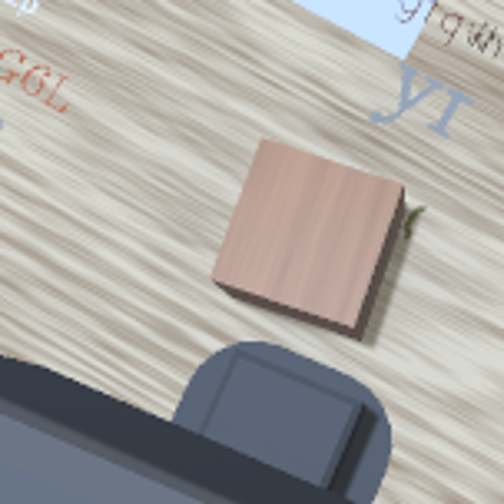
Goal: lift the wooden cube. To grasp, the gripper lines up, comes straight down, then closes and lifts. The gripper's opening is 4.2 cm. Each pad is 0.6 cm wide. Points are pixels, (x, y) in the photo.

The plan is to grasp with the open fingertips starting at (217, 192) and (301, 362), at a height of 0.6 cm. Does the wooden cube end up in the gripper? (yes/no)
no
